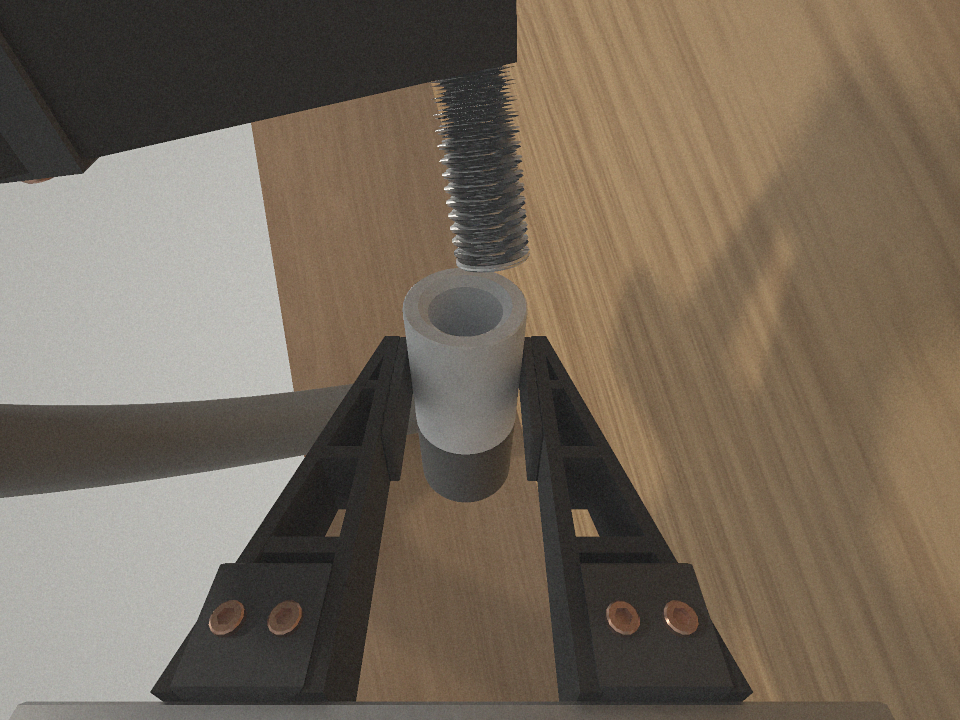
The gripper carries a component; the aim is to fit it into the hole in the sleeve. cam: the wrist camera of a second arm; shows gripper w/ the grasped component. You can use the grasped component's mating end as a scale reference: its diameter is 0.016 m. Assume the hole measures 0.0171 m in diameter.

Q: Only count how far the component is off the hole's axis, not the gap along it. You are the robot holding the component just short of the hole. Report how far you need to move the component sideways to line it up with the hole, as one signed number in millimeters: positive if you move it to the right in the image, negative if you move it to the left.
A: -6 mm

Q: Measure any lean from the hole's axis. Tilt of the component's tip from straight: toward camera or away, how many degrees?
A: Toward, 17.7°

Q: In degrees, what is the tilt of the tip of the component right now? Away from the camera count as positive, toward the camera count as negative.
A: -17.7°

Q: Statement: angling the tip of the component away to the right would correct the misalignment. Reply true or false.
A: false

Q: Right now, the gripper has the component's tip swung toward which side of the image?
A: Right

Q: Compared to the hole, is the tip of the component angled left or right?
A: Right.

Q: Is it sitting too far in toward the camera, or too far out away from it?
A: Too far out away from it
